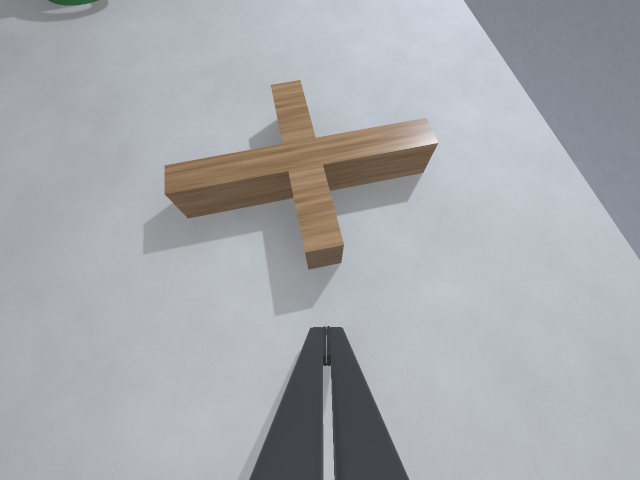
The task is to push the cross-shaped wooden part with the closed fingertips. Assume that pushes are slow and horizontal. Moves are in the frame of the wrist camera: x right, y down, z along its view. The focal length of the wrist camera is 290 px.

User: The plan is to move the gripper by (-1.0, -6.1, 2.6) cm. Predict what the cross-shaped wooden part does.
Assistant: It slides along with almost no turn.

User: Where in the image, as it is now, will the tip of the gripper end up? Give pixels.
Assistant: (307, 212)

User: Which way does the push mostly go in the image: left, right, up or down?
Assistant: up

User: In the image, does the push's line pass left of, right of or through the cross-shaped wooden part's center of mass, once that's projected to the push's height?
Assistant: Through it

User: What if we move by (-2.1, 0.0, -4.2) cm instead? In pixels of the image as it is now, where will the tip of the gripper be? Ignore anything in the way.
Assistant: (268, 368)
